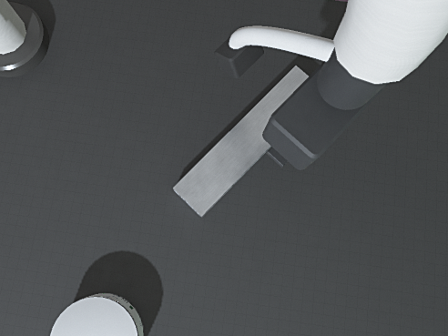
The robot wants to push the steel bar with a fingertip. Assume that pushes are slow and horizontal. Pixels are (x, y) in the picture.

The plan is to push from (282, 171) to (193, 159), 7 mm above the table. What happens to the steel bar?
It slides, and turns clockwise by about 30° (seen from above).
